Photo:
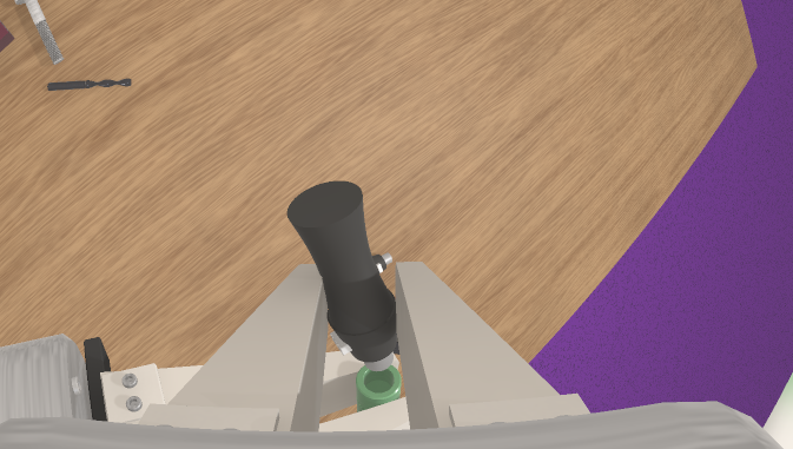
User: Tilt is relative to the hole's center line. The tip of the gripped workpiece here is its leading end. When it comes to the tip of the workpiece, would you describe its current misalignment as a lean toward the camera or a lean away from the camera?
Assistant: Toward
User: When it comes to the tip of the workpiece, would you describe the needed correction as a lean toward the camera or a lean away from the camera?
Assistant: Away
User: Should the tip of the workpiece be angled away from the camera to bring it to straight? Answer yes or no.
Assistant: yes
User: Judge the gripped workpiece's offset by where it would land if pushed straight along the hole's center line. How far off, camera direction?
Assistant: 2.9 mm too far from the camera.
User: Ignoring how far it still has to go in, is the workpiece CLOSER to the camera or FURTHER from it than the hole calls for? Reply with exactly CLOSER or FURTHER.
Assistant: FURTHER
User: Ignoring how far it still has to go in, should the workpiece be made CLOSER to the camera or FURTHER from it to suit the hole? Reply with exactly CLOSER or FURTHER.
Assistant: CLOSER
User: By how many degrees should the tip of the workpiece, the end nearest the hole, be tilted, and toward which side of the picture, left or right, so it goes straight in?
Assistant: 13° to the left
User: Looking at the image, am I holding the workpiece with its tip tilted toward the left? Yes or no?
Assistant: No
